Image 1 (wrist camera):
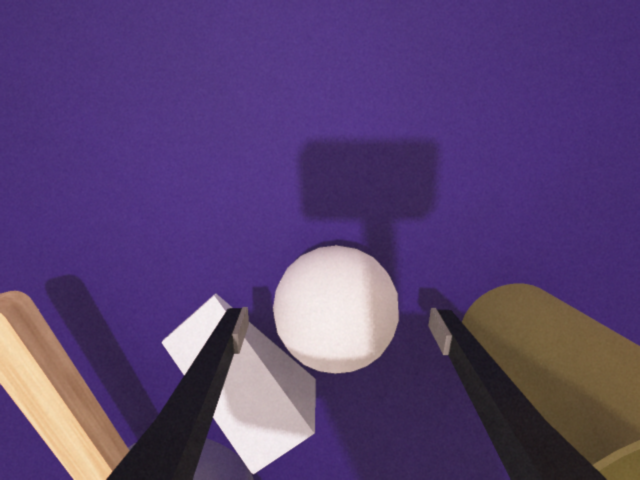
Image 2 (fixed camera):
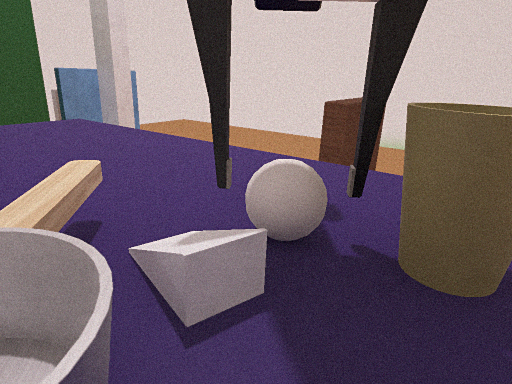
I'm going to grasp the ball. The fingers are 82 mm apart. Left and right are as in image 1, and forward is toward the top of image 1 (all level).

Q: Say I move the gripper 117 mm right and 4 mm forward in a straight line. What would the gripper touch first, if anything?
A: The ball
